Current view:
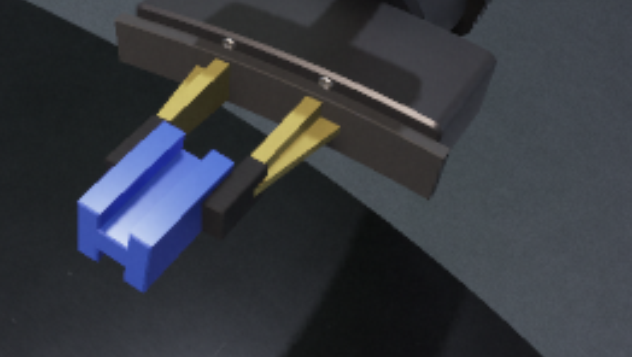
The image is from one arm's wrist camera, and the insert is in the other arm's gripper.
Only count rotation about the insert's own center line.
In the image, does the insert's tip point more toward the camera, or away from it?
Toward

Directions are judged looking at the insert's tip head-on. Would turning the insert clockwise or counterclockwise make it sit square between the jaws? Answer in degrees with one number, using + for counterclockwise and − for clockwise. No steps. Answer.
+10
